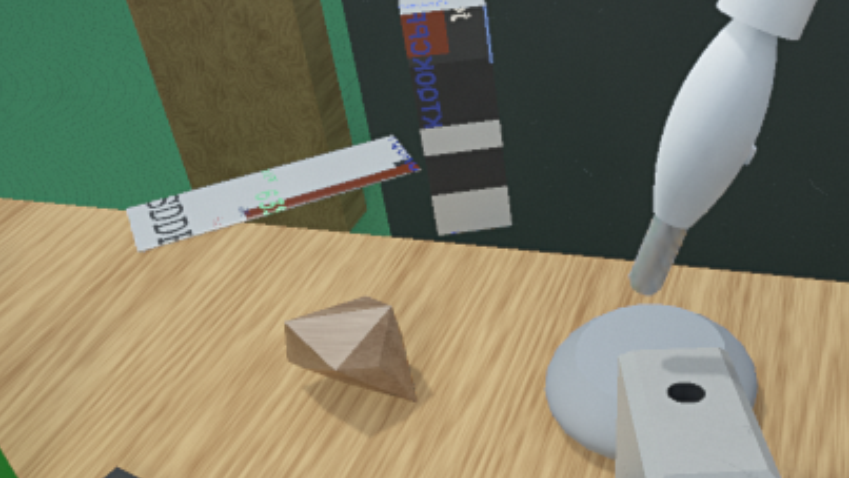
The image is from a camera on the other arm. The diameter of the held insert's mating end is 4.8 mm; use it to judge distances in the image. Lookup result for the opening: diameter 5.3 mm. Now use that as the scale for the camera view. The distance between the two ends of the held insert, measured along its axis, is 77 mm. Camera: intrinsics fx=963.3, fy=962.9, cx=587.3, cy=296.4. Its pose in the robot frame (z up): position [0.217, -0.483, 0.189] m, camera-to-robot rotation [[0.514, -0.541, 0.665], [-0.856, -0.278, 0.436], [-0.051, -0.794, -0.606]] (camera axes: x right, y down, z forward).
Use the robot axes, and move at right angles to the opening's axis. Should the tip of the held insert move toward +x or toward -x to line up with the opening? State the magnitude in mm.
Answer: 3.1 mm -x
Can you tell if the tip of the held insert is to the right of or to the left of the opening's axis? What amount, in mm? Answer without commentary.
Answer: 6.6 mm left
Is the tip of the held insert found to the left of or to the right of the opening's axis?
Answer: left
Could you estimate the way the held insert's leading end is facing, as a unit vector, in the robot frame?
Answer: [-0.33, 0.25, -0.91]
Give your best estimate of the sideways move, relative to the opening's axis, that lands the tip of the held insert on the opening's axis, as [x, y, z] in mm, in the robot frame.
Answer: [-3.1, -8.8, 0.9]
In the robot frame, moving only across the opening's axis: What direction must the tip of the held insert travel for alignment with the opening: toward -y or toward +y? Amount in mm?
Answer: 8.8 mm -y
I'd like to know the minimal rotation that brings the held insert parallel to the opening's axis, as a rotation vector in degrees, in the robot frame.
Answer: [-16, -9, 3]
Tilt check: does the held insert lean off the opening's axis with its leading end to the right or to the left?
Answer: left
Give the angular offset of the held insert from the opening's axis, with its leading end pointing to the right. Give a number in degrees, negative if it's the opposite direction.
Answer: -19
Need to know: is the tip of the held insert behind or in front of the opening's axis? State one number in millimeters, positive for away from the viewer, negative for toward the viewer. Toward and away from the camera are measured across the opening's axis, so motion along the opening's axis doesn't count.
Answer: 6.8
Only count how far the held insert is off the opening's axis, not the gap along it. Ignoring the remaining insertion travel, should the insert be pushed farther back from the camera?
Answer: No.
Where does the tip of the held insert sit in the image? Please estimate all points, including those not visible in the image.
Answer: (642, 288)
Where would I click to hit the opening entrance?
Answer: (686, 392)
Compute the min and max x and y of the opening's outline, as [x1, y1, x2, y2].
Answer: [666, 382, 705, 403]
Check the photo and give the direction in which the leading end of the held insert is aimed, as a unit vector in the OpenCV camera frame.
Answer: [-0.34, 0.83, 0.44]
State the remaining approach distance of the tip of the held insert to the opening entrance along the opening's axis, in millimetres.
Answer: 11.8 mm
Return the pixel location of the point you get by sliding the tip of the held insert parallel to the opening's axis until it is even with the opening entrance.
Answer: (639, 363)
